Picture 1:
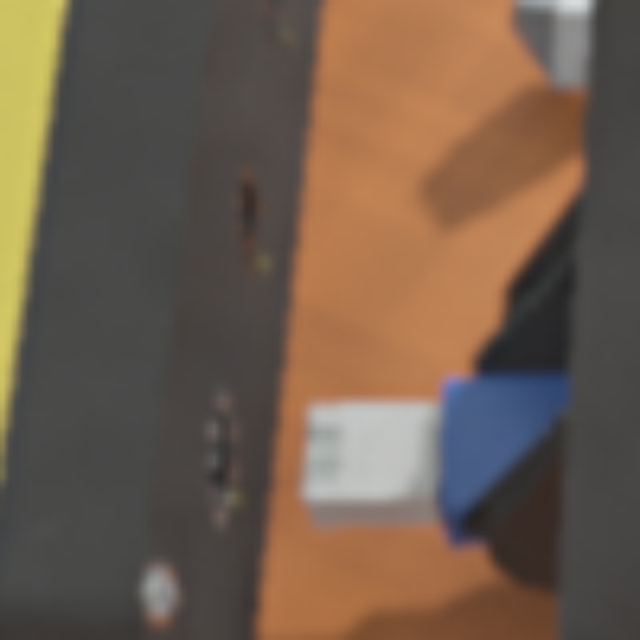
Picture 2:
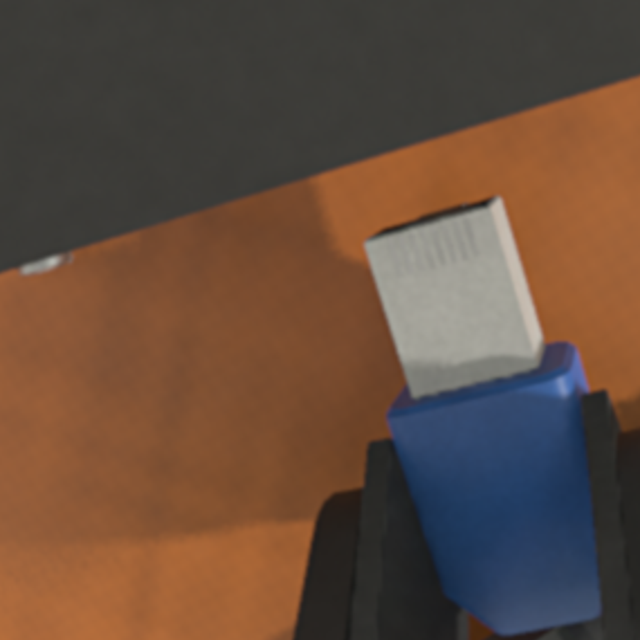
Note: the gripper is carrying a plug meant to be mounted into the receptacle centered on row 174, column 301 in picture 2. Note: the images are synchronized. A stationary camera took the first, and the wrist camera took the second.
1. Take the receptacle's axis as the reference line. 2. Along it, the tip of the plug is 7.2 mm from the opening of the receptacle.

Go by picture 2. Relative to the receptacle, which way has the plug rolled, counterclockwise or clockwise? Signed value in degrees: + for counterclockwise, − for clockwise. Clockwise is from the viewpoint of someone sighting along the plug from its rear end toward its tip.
8
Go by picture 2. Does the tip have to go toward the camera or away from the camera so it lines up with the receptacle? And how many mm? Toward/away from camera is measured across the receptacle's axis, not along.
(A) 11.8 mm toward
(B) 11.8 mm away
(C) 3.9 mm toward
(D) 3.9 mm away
A
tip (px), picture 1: (310, 466)
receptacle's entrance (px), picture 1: (221, 455)
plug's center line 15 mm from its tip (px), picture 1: (445, 462)
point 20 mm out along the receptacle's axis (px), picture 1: (405, 450)
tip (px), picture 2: (432, 217)
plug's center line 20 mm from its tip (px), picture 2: (496, 424)
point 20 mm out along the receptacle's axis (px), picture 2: (378, 416)
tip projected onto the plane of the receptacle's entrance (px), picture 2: (409, 140)
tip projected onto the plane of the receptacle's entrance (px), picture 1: (246, 467)
